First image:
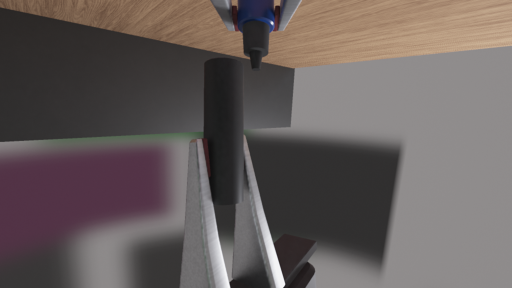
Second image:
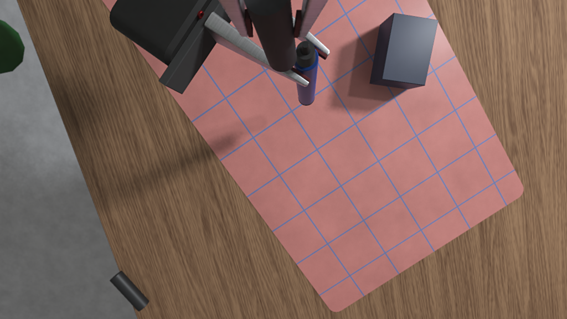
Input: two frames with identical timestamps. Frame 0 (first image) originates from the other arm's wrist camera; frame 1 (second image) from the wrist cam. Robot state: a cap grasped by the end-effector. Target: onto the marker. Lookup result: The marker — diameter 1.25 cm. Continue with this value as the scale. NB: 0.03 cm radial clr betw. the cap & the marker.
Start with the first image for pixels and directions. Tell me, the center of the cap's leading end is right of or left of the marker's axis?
Left

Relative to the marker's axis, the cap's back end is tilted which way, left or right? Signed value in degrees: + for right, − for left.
0

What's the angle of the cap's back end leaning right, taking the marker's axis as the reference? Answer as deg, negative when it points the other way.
0

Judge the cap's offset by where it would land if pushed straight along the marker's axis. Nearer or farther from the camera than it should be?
nearer

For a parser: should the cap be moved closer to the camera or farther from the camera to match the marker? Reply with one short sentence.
It should be moved farther from the camera.

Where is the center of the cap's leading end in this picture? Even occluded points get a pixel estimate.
(224, 65)

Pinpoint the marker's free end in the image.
(256, 69)

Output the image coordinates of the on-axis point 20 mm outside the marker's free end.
(256, 113)

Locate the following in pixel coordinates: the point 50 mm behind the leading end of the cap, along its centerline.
(223, 184)

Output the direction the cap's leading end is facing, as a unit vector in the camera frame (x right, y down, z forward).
[0.00, -1.00, 0.03]

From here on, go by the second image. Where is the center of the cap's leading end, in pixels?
(282, 57)

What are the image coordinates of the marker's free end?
(305, 44)

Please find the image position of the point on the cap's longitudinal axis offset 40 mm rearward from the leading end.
(272, 18)

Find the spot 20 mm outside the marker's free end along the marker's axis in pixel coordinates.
(305, 25)

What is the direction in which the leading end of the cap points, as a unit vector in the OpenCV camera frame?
[0.09, 0.00, 1.00]

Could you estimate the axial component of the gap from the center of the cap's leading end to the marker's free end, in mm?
0.4 mm

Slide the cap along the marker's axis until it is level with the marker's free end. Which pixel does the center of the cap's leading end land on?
(282, 58)

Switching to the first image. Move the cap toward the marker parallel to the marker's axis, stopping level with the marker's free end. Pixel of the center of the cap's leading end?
(224, 64)

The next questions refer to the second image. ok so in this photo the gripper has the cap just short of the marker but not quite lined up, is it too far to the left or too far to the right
too far to the left
